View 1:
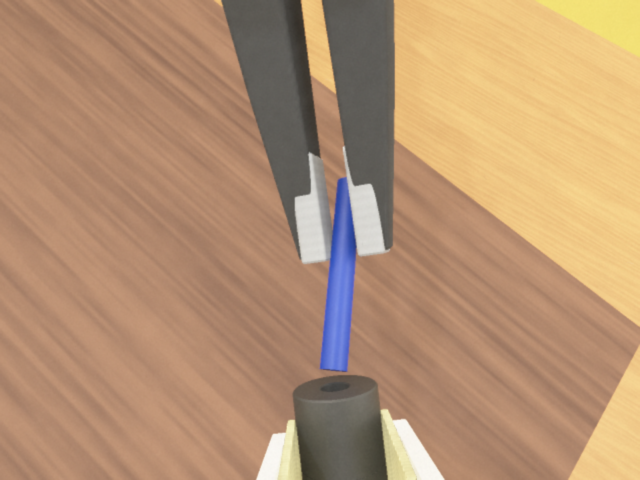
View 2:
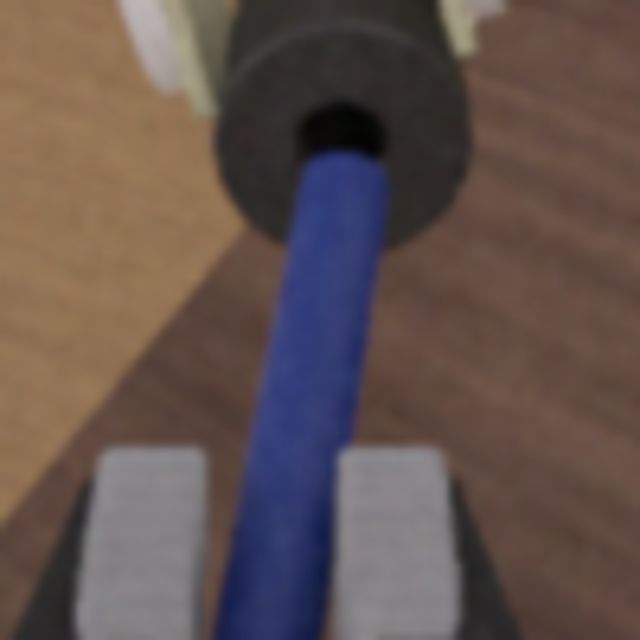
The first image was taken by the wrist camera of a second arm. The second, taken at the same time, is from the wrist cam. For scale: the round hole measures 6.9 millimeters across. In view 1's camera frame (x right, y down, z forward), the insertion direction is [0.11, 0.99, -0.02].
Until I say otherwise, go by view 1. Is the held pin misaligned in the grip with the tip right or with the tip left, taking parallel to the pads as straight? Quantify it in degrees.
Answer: 8° left
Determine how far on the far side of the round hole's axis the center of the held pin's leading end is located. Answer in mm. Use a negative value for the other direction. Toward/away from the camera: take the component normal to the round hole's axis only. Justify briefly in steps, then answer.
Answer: View 1: tip at [333, 370], round hole at [334, 386]
View 2: tip at [345, 184], round hole at [342, 145]
Let g be the gap along the axis, d the offset away from view 1's camera, and s the offset to the right in view 1
s ≈ 0.1 mm
In view 1 it looks 3.7 mm out along the axis: 0.96 g + 0.28 d = 3.7
In view 2 it looks 2.9 mm out along the axis: 0.45 g + 0.86 d + 0.24 s = 2.9
Solving: g = 3.4 mm, d = 1.6 mm
Answer: 1.6
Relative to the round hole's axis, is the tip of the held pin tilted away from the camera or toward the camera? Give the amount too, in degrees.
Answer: 18° toward
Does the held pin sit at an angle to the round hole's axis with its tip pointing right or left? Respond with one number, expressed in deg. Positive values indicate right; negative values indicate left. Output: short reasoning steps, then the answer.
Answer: Tip at [333, 370]
30 mm back along its center line: [343, 250]
If it were straight, that would be at [319, 245]
The difference has a component of 24.4 px right
At about 4.02 px/mm, that's 24.4 / 4.02 = 6.1 mm
Its rear end leans asin(6.1 / 30) = 12° that way, so its tip points left
Answer: -12
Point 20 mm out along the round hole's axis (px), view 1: [325, 301]
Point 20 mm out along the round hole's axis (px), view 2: [339, 283]
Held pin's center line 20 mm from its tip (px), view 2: [306, 411]
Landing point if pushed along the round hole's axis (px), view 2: [346, 163]
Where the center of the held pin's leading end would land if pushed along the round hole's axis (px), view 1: [335, 384]
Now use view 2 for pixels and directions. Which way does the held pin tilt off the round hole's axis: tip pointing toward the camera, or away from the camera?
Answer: Toward
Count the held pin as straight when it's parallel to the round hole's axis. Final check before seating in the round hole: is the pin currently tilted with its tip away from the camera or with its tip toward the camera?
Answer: It is tilted with its tip 20° toward the camera.
